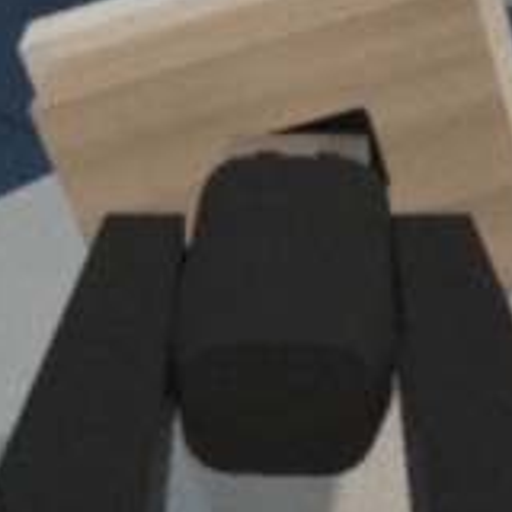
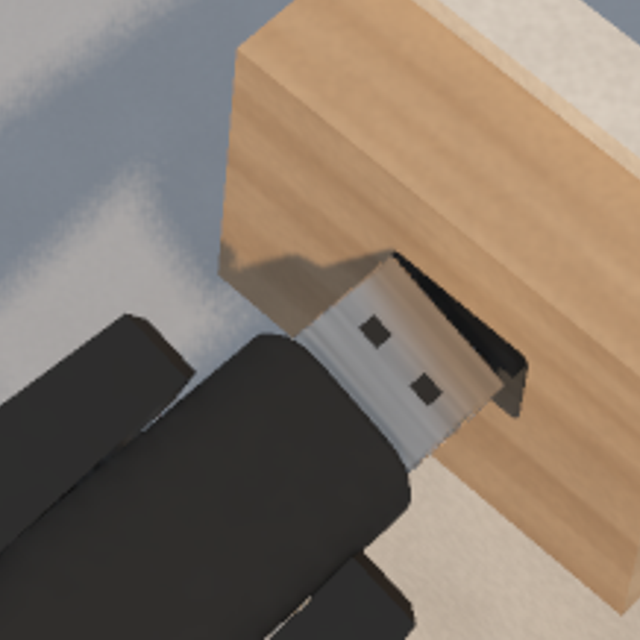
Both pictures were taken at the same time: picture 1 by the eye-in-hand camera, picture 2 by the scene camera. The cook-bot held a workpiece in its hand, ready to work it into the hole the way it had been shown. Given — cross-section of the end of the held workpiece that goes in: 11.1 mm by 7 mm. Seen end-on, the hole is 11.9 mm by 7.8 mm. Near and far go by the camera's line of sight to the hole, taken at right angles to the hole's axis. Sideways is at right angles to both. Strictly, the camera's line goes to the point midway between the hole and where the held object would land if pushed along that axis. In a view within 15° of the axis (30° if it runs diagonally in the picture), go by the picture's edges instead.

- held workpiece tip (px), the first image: [299, 173]
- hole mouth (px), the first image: [310, 166]
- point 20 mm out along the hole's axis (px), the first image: [309, 279]
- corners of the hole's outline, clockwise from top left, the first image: [228, 144], [366, 104], [392, 188], [257, 225]
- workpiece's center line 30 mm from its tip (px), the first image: [284, 345]
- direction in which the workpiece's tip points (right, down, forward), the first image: [0.04, -0.44, 0.90]
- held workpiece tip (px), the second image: [432, 336]
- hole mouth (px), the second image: [455, 335]
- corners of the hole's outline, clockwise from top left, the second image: [392, 247], [529, 360], [518, 422], [383, 311]
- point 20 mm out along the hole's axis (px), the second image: [243, 530]
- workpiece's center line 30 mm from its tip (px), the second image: [103, 621]
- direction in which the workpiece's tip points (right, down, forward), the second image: [0.68, -0.49, 0.54]
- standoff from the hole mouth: 1.2 mm
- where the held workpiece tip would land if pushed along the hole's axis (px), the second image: [445, 324]
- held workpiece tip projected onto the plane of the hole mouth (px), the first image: [299, 167]
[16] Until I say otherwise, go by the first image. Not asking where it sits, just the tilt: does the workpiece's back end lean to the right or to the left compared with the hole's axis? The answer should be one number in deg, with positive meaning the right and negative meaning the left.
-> -1
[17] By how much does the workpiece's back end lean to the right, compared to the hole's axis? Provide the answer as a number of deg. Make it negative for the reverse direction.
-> -1
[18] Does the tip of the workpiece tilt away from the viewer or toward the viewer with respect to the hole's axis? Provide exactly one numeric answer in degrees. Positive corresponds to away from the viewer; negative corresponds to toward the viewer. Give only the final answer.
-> 2
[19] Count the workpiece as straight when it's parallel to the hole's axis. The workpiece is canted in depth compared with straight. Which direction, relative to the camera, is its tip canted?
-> Away from the camera
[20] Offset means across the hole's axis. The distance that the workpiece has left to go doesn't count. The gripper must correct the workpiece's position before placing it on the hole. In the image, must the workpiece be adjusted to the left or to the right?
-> To the right
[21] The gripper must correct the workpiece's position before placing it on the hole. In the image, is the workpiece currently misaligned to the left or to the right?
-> To the left
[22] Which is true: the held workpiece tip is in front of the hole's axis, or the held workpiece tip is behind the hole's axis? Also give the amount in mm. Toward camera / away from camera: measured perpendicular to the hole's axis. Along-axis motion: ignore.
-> behind, 0.1 mm
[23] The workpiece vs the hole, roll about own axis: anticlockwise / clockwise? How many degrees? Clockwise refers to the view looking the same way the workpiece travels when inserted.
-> clockwise, 17°
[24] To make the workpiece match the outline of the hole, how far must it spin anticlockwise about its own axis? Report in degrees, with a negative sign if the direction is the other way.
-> 17
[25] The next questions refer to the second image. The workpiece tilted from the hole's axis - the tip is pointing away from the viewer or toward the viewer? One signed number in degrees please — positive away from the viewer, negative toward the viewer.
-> 2
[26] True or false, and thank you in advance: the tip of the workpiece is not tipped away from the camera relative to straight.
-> False
